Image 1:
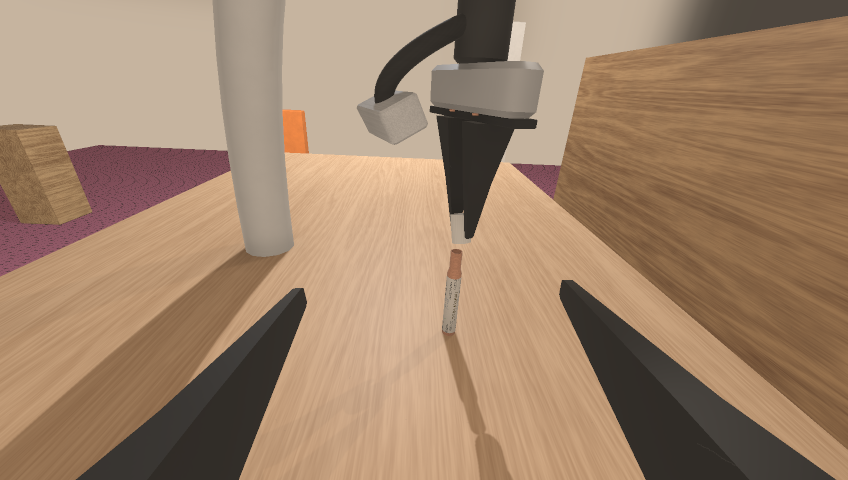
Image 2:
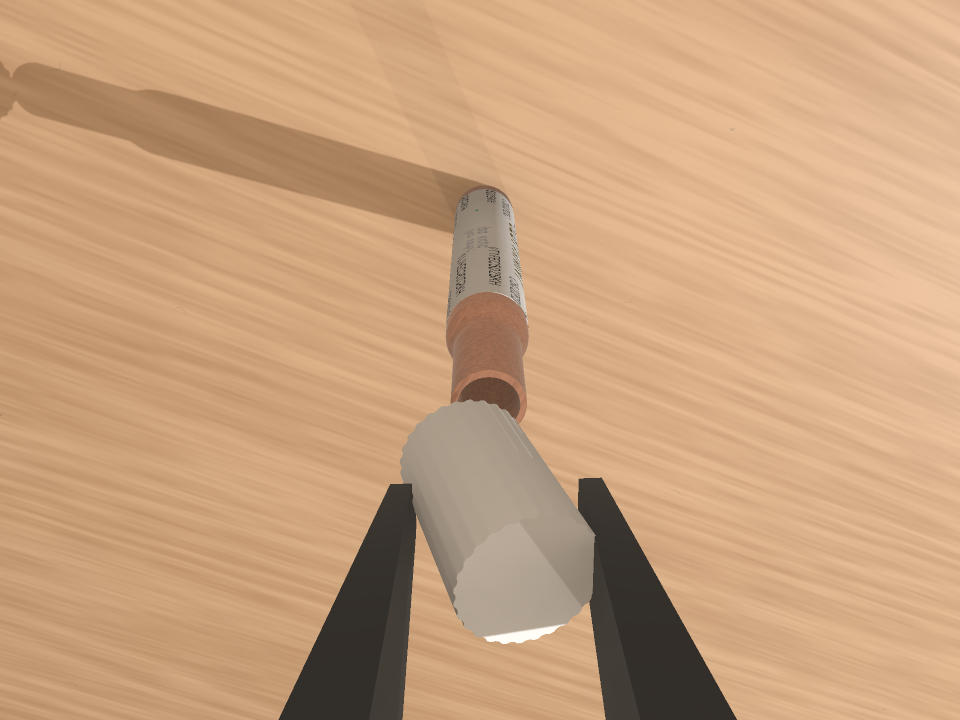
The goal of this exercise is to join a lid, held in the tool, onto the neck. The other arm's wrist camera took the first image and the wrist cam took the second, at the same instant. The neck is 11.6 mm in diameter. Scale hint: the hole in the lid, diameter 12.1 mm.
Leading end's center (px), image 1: (461, 242)
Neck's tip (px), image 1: (456, 251)
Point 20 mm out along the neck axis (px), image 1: (458, 232)
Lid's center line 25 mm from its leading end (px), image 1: (459, 216)
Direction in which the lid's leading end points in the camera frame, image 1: [0.08, 0.98, 0.17]
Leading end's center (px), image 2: (462, 456)
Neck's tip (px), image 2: (488, 405)
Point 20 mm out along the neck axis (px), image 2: (490, 480)
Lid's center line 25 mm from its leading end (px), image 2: (523, 569)
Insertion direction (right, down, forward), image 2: [0.00, -0.45, 0.89]
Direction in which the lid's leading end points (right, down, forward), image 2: [-0.29, -0.43, 0.86]
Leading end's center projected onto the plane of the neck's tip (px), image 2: (463, 416)
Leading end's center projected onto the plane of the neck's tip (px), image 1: (460, 252)
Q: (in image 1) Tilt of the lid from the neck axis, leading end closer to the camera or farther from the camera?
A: Closer
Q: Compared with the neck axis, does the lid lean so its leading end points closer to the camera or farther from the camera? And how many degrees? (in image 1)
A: Closer, 14.5 deg
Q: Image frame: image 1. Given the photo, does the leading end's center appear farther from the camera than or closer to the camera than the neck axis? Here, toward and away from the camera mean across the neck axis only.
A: Closer
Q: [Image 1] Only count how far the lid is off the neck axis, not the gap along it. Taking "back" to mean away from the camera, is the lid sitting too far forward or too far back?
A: too far forward
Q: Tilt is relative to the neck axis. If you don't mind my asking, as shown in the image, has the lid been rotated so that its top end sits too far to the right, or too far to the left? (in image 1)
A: Its top end sits 9.3° too far to the left.
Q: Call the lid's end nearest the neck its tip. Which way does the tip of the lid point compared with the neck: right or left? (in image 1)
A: Right
